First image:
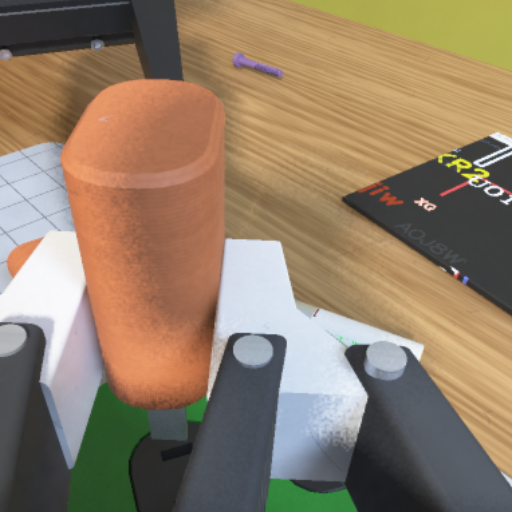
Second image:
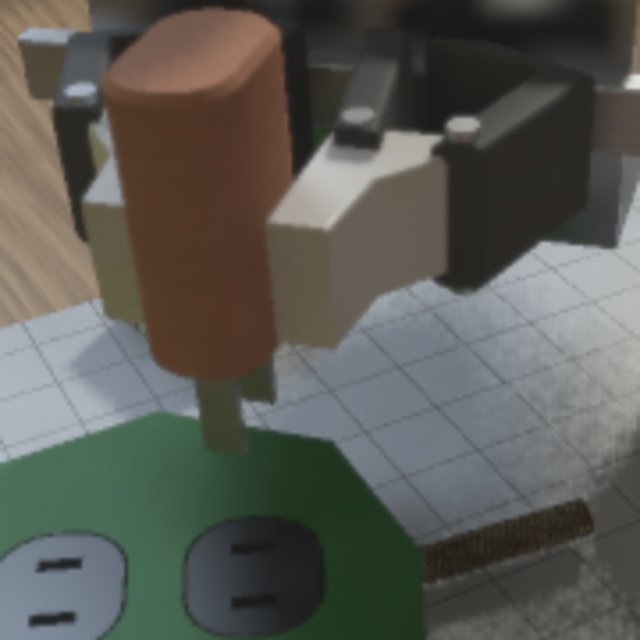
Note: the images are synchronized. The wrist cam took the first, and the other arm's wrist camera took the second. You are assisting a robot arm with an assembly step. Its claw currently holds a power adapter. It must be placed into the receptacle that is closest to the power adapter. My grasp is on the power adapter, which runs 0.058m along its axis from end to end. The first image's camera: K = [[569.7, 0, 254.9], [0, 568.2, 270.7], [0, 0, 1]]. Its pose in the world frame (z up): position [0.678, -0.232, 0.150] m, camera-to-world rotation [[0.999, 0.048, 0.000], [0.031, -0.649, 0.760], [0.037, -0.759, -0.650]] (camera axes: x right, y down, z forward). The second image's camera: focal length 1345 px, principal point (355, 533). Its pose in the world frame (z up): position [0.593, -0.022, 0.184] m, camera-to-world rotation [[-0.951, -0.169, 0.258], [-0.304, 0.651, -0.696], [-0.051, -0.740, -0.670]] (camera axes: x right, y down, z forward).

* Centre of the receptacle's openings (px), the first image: (184, 475)
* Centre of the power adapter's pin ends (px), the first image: (174, 407)
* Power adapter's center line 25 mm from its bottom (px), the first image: (165, 312)
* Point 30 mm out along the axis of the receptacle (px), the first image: (177, 392)
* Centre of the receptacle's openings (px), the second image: (253, 574)
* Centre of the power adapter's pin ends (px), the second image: (242, 425)
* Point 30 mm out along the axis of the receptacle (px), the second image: (233, 429)
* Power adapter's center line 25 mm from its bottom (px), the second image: (222, 281)
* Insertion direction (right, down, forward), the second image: [0.05, 0.74, 0.67]
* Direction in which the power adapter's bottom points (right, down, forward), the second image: [0.05, 0.74, 0.67]
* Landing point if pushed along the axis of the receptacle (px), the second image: (260, 563)
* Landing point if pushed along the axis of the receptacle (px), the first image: (181, 486)

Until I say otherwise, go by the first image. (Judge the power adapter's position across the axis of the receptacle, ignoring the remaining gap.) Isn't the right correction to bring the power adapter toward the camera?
No

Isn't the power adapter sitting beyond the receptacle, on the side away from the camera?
No

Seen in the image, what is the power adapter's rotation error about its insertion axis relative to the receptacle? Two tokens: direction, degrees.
clockwise 22

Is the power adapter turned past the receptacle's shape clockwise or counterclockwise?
clockwise

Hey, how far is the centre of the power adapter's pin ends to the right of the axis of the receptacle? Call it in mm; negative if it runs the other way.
-0.8

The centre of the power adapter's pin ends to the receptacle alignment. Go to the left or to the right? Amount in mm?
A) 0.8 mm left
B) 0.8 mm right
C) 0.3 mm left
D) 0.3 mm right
B
